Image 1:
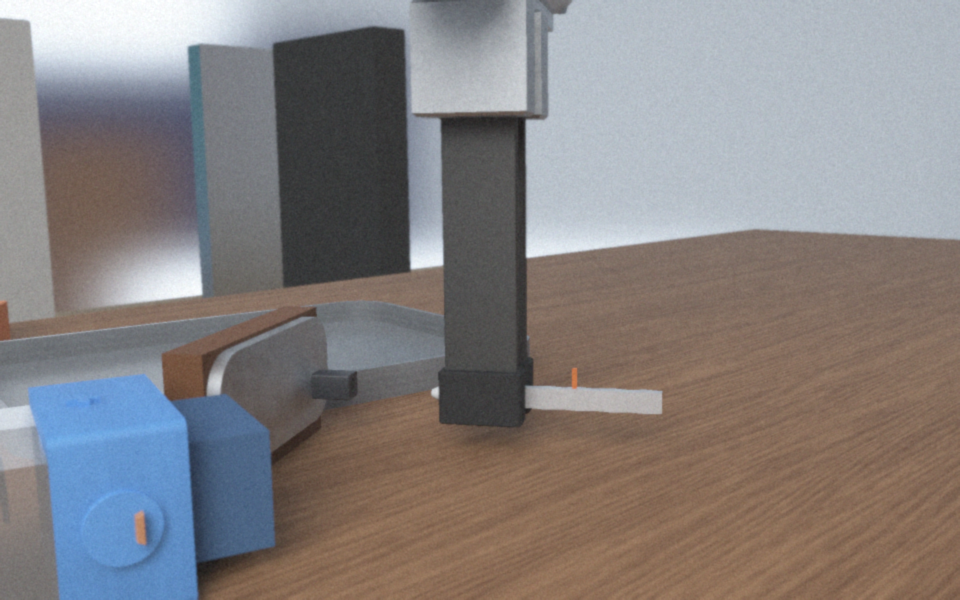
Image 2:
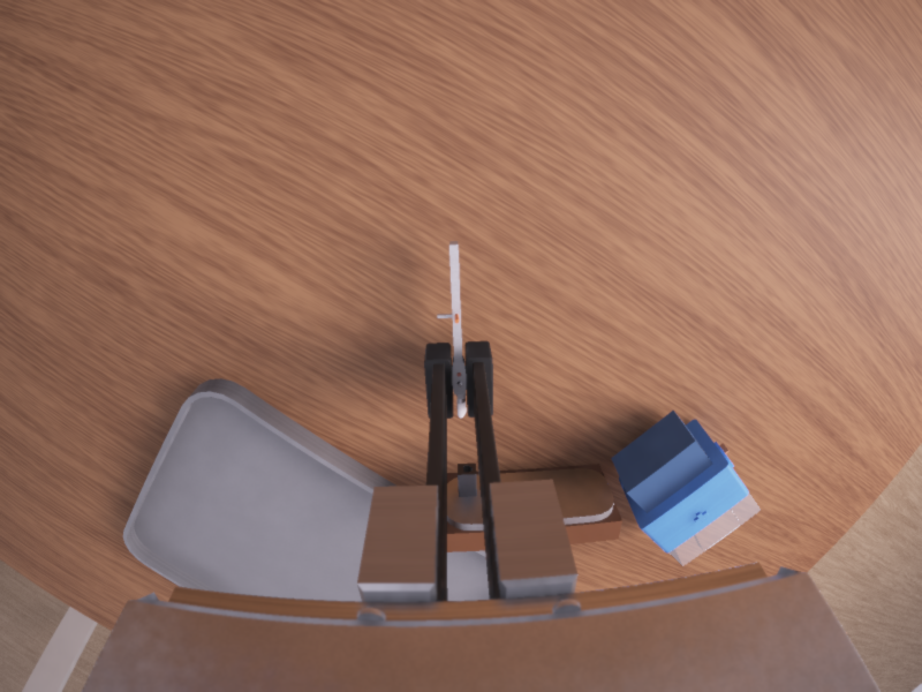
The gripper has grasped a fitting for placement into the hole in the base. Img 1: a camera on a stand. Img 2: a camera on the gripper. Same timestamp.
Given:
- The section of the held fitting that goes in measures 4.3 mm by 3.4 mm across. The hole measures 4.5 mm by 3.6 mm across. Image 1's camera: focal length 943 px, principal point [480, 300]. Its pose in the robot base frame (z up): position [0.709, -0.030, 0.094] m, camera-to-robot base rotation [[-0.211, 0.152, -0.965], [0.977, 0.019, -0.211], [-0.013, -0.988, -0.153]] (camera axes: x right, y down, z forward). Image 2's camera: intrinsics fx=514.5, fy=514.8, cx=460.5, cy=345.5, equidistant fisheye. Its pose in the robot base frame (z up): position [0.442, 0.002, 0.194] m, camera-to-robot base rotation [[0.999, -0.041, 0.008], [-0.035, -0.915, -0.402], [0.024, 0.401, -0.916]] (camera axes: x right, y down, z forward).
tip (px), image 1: [432, 392]
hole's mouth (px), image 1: [353, 385]
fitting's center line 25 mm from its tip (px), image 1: [514, 396]
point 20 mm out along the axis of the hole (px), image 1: [416, 387]
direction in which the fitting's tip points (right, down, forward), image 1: [-0.98, -0.02, 0.21]
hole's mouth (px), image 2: [466, 468]
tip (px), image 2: [460, 416]
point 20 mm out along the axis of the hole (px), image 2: [465, 428]
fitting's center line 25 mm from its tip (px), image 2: [458, 358]
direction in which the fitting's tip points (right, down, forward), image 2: [0.03, 0.91, 0.40]
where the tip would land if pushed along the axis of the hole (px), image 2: [462, 466]
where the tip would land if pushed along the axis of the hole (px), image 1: [355, 389]

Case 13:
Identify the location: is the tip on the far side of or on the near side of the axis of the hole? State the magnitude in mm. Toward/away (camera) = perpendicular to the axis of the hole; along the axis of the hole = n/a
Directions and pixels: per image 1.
far side, 2.0 mm
